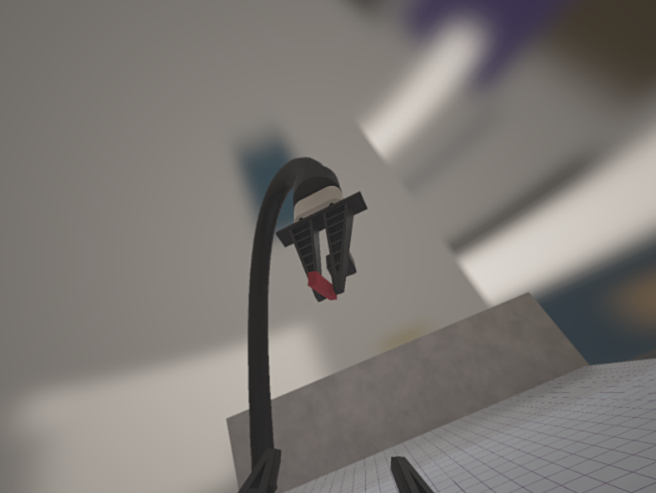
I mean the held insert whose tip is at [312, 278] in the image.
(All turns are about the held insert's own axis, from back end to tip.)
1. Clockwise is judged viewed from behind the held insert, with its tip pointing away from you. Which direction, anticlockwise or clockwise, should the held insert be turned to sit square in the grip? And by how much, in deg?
17.3° clockwise
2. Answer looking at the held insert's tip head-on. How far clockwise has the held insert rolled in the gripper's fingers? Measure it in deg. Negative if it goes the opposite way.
17.3
